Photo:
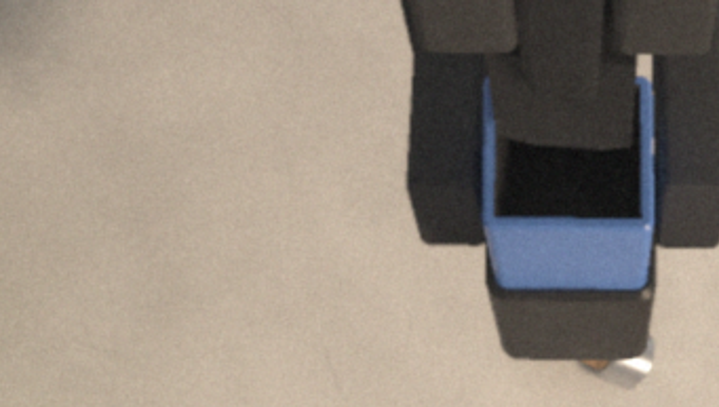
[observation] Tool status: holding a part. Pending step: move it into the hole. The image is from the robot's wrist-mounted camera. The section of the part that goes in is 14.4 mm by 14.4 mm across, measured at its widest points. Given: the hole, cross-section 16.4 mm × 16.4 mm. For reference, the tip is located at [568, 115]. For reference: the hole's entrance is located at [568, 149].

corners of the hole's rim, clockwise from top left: [498, 83], [638, 86], [639, 216], [496, 214]
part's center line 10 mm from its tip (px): [567, 60]
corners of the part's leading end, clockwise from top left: [536, 81], [605, 87], [601, 149], [531, 143]
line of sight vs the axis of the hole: 28°
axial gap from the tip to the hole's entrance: 3.2 mm
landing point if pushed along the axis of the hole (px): [569, 129]
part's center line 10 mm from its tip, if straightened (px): [566, 64]

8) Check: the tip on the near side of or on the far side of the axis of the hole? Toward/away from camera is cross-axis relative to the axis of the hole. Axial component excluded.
far side

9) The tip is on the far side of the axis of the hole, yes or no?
yes

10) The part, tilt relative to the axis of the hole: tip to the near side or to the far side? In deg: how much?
3° to the near side

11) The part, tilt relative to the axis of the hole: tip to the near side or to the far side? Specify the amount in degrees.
3° to the near side

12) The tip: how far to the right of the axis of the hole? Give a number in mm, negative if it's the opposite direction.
0.2

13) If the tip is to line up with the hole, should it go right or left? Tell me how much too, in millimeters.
0.2 mm left

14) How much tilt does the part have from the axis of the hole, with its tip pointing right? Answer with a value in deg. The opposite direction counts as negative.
-1

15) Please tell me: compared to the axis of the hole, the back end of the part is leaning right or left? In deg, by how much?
1° right

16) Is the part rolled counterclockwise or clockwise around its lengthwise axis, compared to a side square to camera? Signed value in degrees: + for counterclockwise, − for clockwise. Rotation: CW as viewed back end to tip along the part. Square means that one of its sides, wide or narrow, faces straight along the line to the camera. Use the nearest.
-5

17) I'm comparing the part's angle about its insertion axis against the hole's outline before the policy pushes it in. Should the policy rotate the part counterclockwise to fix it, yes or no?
Yes.
